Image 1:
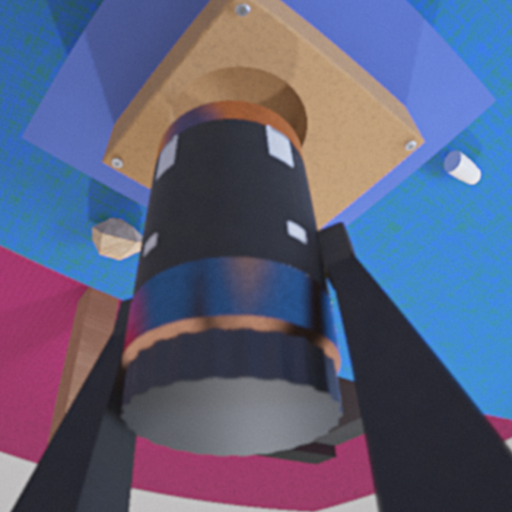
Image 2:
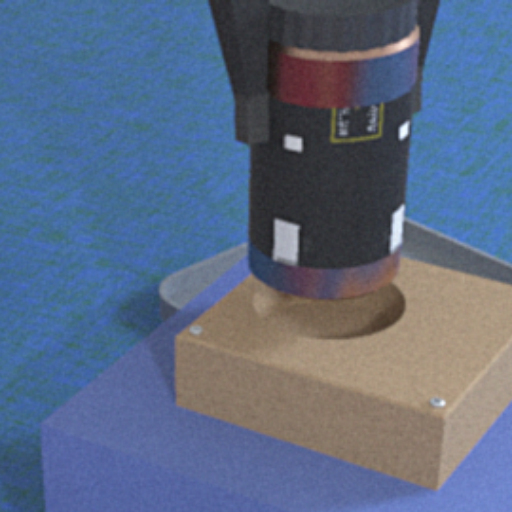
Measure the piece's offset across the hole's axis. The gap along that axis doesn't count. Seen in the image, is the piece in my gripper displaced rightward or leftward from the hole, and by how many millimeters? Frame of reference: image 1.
Leftward, 3.8 mm
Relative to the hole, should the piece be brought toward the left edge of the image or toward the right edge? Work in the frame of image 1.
It should be brought toward the right edge.
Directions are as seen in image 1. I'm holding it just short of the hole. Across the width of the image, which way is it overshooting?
To the left.
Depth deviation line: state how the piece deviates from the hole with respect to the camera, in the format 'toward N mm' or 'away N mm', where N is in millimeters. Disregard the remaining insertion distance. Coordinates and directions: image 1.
away 3.1 mm
